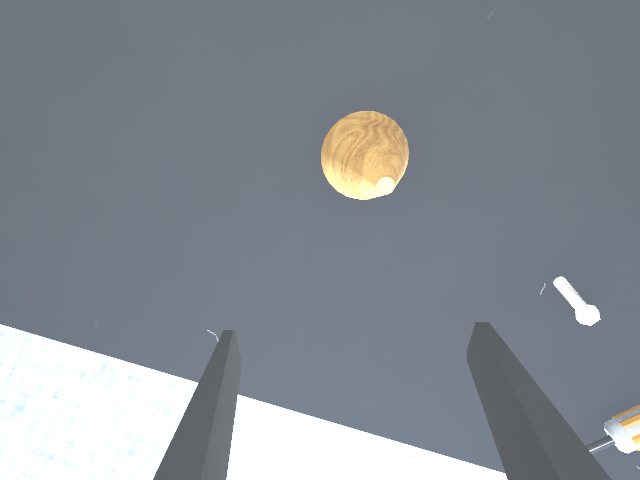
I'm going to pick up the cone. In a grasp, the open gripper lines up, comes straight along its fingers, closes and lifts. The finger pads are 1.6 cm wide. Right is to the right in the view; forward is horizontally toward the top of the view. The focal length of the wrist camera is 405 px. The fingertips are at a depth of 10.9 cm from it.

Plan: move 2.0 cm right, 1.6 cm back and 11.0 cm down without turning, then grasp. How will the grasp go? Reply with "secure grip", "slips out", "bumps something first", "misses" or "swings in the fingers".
misses

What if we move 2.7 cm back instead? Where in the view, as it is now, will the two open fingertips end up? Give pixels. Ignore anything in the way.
[245, 421] and [458, 414]

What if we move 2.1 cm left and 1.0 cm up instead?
[145, 371] and [401, 363]
